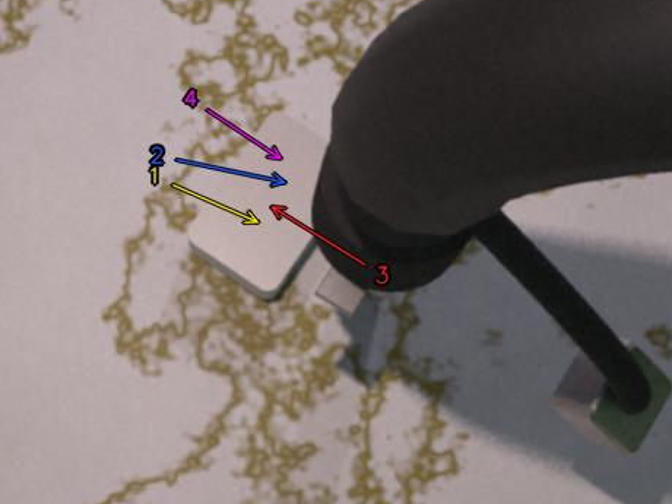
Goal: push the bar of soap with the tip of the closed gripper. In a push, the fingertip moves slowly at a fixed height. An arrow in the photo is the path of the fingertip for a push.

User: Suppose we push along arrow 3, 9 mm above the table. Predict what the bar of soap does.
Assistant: It slides along with almost no turn.
